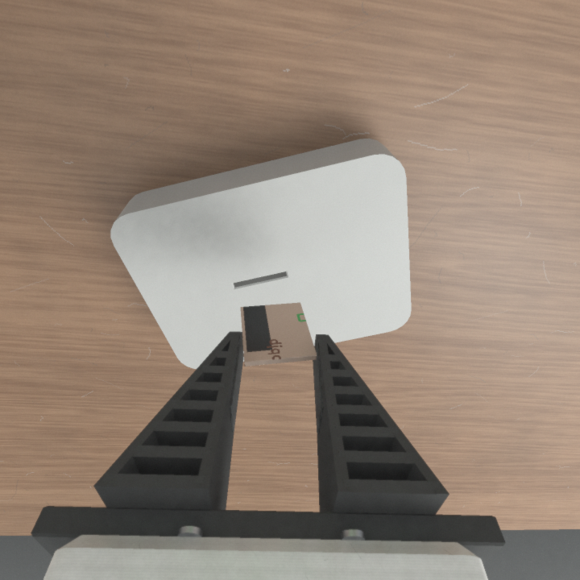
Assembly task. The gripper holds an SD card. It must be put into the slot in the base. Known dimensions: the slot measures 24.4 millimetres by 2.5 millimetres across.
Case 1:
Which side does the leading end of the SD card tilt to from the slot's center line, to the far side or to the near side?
far side

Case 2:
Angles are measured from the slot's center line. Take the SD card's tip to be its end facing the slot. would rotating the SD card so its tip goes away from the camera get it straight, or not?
no

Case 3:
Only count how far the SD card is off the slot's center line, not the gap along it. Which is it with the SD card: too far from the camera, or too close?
Too close to the camera, 1.8 mm.

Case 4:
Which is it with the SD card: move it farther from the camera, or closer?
Move it farther from the camera, 1.8 mm.

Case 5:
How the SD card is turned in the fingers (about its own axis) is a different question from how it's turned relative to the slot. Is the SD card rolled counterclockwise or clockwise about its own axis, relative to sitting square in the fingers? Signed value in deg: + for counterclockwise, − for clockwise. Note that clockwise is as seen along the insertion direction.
2

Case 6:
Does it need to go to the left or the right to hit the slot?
left

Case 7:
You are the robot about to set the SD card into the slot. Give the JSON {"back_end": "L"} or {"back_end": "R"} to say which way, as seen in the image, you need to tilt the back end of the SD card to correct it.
{"back_end": "L"}

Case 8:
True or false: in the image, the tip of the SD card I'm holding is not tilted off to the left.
False

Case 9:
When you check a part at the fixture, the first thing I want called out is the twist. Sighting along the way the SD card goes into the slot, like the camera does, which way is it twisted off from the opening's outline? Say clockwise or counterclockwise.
clockwise

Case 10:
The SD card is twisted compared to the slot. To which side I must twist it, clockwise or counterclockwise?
Counterclockwise
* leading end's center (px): (270, 306)
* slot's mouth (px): (259, 280)
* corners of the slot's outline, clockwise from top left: (232, 283), (285, 272), (287, 276), (234, 288)
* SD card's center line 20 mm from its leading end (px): (276, 338)
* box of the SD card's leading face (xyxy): [240, 302, 300, 311]
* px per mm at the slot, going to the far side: 1.9
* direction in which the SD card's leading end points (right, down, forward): [-0.15, -0.52, 0.84]
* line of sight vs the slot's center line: 34 deg
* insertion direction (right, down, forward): [-0.06, -0.58, 0.81]
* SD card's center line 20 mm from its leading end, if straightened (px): (271, 341)
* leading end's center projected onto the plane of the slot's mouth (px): (269, 276)
